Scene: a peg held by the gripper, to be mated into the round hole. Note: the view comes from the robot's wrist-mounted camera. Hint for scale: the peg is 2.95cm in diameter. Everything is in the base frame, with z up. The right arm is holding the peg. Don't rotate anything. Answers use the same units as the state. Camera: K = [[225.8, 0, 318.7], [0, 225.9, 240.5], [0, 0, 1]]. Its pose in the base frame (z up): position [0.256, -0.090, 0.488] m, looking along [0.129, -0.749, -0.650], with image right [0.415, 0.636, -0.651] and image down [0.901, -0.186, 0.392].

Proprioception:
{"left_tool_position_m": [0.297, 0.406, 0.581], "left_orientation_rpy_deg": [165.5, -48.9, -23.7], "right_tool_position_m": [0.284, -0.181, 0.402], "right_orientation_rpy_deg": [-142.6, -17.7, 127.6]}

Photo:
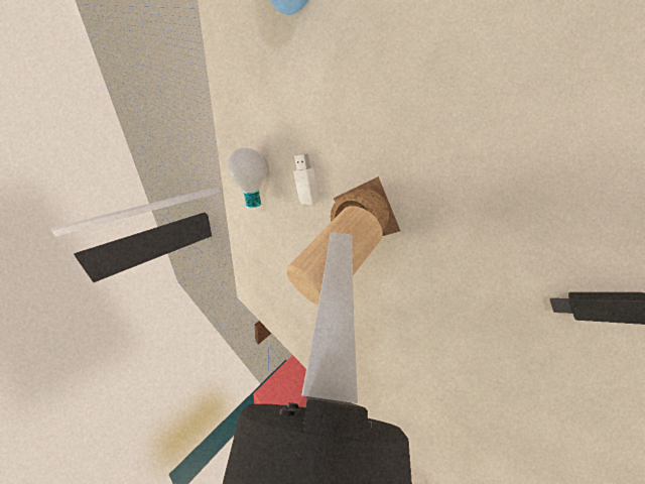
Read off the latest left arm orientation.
[165.5, -48.9, -23.7]

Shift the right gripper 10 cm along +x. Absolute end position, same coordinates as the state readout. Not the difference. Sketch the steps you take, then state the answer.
Now at [0.284, -0.181, 0.402]
Move by [0.100, 0.000, 0.000]
x: 0.284 + 0.100 = 0.384
y: -0.181 + 0.000 = -0.181
z: 0.402 + 0.000 = 0.402
Final answer: [0.384, -0.181, 0.402]

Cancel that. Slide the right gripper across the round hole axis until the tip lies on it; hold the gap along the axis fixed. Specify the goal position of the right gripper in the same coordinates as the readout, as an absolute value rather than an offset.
[0.282, -0.195, 0.404]
